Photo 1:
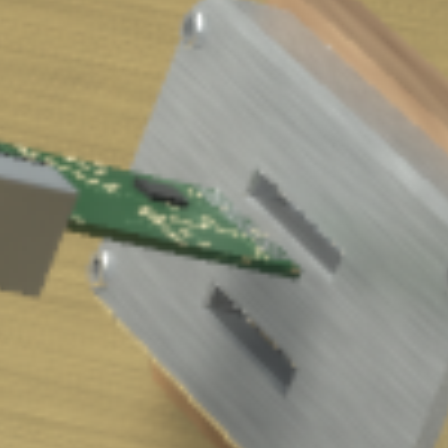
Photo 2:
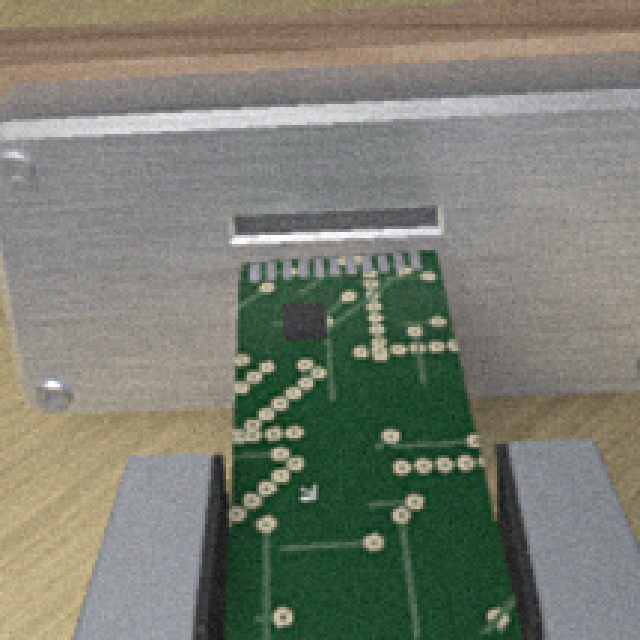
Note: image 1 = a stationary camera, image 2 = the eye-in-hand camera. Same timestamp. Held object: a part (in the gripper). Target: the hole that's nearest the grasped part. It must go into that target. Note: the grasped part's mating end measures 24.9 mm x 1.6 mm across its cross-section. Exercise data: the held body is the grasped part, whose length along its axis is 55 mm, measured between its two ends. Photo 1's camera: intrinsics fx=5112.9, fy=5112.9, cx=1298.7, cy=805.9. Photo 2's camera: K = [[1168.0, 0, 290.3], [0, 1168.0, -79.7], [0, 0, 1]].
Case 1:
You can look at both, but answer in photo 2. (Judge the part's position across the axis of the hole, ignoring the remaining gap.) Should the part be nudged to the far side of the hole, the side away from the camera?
No

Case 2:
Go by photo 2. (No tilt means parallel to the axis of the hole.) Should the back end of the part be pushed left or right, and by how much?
Left, 2.2°

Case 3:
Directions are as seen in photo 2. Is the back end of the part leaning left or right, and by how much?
Right, 2.2°
